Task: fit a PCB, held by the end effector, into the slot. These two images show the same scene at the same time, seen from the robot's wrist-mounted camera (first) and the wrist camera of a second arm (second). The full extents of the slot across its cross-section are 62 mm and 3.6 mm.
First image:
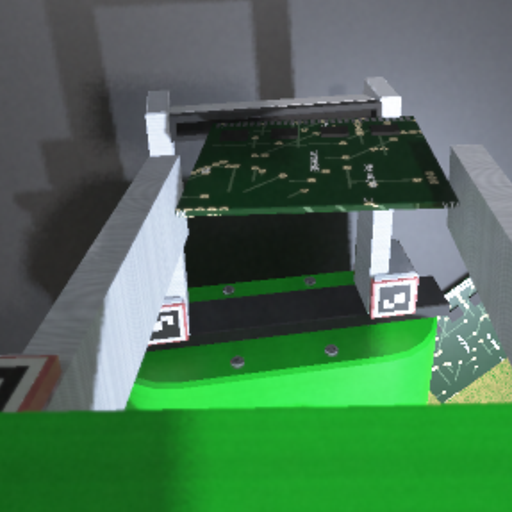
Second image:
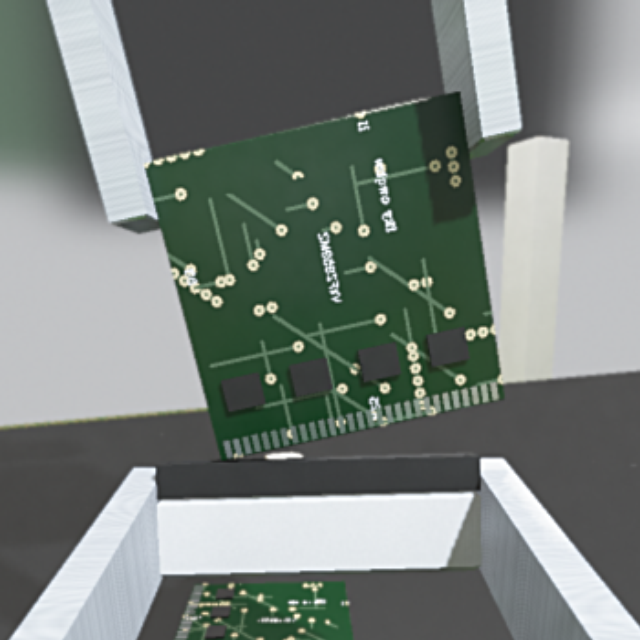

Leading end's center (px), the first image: (312, 122)
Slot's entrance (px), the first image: (278, 122)
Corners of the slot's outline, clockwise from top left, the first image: (176, 123), (376, 109), (376, 120), (177, 135)
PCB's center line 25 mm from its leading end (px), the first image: (313, 151)
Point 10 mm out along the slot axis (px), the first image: (283, 127)
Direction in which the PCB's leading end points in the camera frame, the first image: [0.03, -0.34, 0.94]
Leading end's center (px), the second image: (362, 429)
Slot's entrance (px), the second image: (317, 458)
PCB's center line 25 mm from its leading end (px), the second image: (337, 309)
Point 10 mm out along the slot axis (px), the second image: (316, 410)
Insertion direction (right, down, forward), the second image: [0.03, 0.99, 0.10]
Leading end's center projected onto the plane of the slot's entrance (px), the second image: (362, 457)
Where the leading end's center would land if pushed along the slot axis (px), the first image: (308, 119)

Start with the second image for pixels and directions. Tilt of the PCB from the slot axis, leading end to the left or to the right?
Right

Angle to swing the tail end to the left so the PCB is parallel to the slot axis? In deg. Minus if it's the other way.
-10

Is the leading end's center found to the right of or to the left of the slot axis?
Right

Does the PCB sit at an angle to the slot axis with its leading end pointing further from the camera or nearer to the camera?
Further

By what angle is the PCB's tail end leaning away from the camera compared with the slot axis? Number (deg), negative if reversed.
-9
